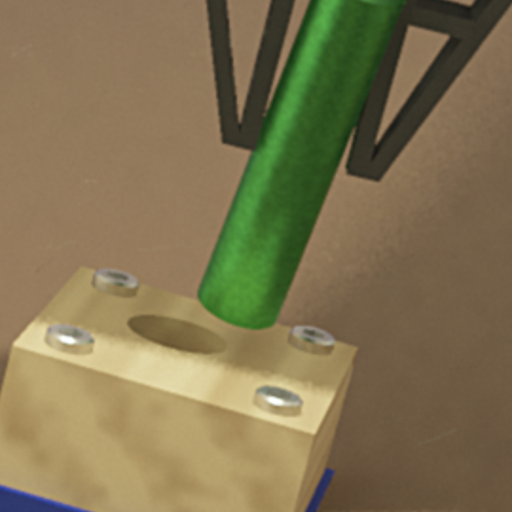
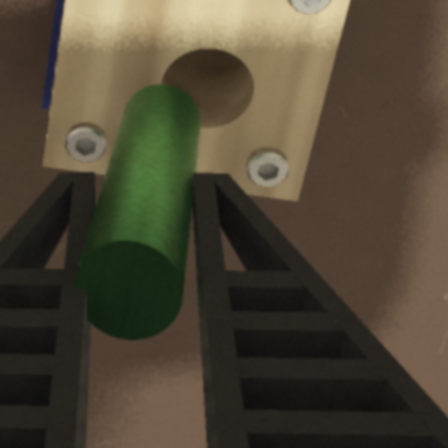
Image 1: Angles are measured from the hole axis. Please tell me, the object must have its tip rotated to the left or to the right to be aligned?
To the right.

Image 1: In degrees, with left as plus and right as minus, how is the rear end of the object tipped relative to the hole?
-6°

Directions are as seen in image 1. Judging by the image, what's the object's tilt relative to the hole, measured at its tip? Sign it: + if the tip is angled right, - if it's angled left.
-6°

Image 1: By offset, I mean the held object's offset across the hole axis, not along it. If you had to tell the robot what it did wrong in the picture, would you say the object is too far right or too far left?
I'd say it's too far right.

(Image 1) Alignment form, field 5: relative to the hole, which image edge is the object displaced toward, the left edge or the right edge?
Right edge

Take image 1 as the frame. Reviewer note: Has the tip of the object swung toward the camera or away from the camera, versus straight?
The tip has swung 12° away from the camera.

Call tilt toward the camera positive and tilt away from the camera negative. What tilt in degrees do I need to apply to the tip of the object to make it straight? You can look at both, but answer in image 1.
+12°

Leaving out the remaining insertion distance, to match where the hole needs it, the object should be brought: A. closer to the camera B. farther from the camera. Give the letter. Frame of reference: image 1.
A

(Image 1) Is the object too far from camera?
Yes
